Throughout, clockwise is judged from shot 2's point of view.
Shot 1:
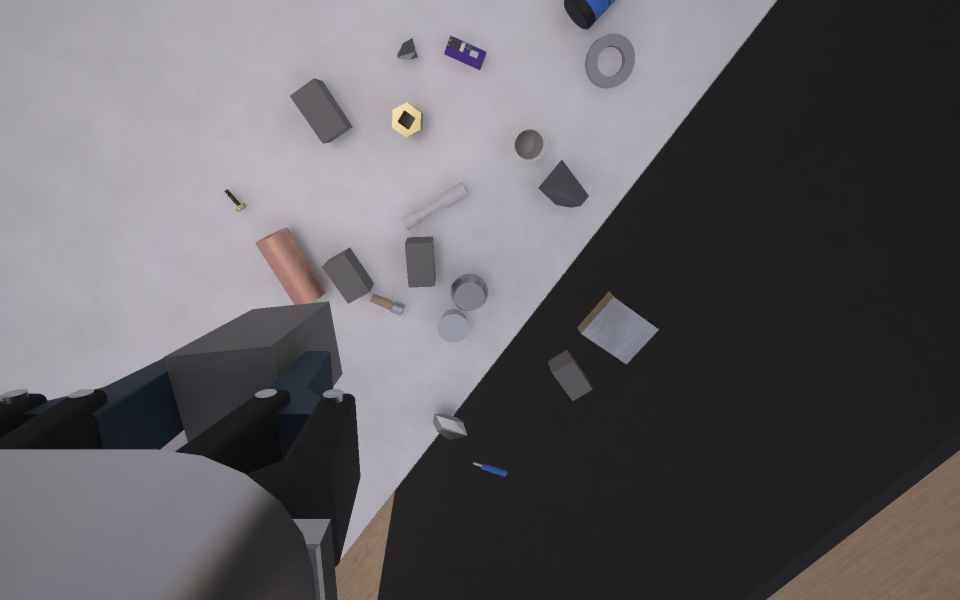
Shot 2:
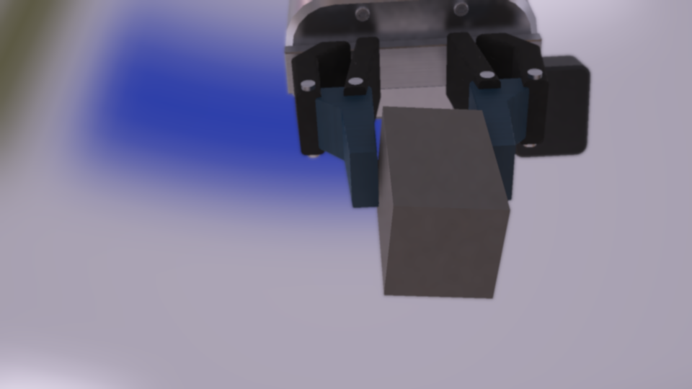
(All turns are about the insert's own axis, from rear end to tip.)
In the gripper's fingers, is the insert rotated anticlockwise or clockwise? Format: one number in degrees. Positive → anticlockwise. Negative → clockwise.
-6.0

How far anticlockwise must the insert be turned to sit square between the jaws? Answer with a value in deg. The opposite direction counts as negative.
+6.0
